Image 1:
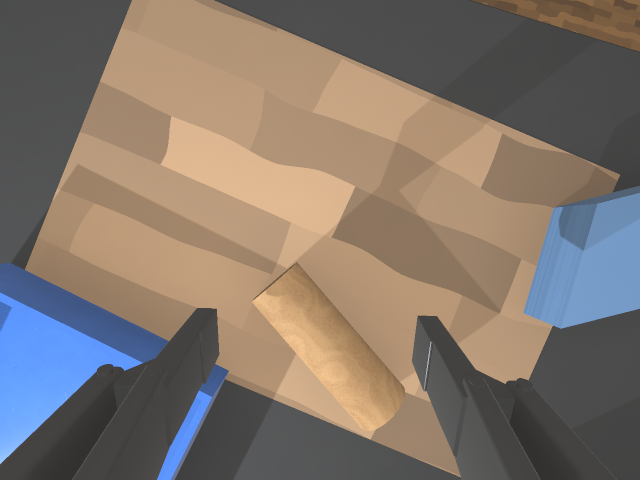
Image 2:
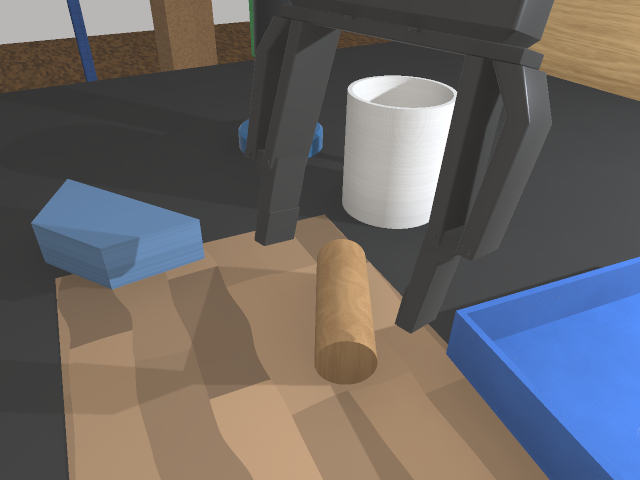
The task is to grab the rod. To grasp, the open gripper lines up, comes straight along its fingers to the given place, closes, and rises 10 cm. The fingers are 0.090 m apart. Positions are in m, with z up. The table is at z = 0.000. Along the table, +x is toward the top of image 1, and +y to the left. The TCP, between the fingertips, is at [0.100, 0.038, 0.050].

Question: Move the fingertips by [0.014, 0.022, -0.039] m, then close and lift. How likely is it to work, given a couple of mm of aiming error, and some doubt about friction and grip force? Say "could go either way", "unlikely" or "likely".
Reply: could go either way

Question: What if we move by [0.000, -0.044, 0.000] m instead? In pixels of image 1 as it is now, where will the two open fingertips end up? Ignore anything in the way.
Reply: [314, 331] and [511, 338]

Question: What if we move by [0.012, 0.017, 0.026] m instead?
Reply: [152, 321] and [387, 329]

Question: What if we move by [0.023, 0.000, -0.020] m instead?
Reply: [229, 275] and [404, 281]

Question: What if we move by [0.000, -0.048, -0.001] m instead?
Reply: [323, 331] and [517, 337]

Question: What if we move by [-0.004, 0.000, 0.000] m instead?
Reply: [218, 339] and [414, 346]

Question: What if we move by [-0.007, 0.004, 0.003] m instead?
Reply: [207, 349] and [407, 355]
